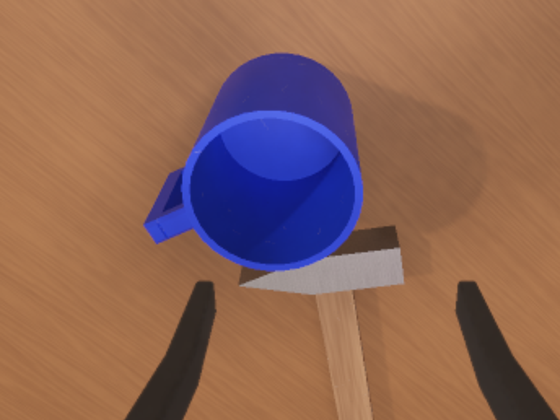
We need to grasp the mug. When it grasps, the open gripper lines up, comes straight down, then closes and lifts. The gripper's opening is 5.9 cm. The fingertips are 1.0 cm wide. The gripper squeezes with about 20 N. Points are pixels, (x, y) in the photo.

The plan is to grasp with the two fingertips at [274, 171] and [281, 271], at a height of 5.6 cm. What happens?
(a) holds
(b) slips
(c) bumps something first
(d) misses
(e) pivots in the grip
a
